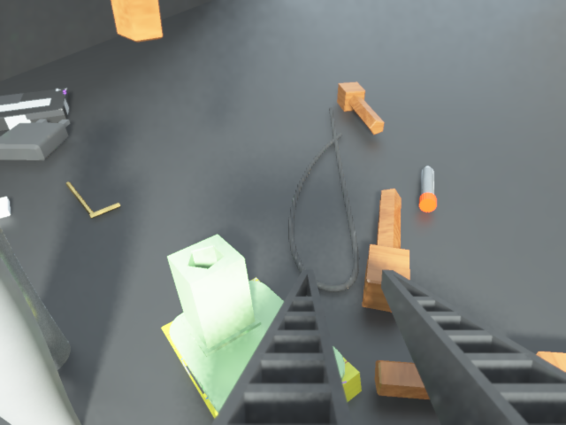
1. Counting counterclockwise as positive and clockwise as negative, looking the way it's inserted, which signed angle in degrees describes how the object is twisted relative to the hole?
-18°

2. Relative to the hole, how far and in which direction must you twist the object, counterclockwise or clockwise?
Twist it 18° counterclockwise.

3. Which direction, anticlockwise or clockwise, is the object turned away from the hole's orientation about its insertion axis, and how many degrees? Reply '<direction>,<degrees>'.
clockwise,18

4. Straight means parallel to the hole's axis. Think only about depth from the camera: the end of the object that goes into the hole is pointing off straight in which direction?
Away from the camera

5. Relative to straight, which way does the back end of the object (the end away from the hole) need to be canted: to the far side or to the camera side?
Far side

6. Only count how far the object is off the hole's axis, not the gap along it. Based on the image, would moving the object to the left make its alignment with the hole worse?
Yes

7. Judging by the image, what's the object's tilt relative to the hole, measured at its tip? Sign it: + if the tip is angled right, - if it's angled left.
-5°

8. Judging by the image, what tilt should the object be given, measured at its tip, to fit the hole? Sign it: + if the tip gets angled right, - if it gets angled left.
5°

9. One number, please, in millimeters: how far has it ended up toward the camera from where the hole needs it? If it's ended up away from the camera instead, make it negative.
-2.8 mm

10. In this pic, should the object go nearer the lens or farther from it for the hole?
Nearer

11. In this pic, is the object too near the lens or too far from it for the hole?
Too far
